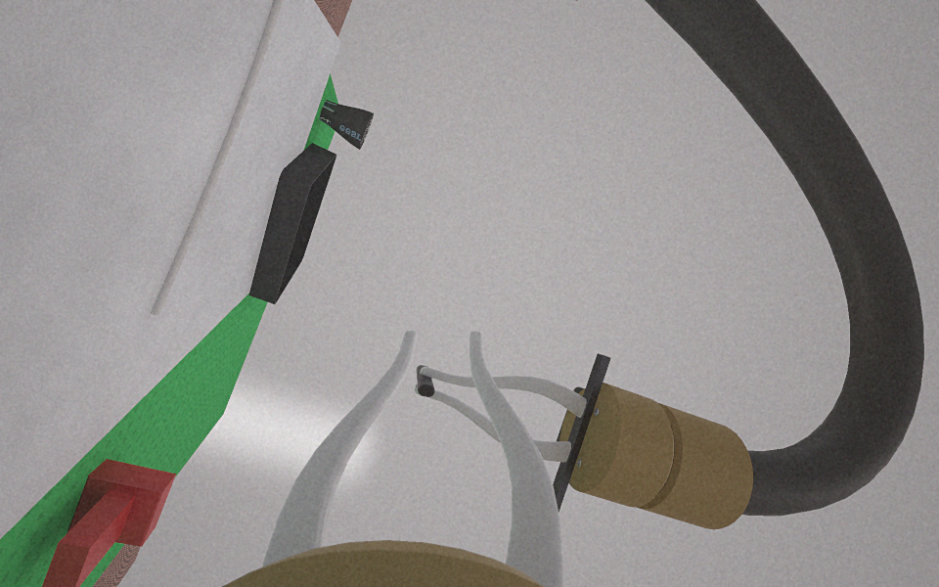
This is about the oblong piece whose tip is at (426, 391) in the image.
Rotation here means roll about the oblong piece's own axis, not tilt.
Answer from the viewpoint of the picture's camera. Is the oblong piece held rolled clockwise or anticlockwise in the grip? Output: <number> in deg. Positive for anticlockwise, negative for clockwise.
8
